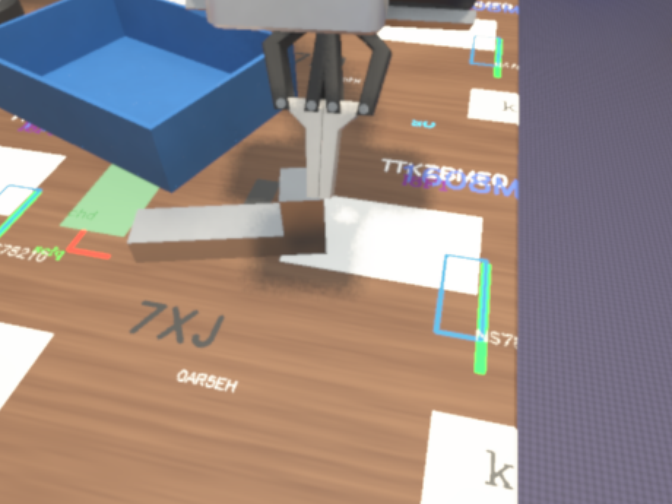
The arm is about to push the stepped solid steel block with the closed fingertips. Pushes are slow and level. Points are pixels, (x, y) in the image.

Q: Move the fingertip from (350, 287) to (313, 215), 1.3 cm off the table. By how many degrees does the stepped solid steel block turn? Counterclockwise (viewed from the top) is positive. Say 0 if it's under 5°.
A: 49
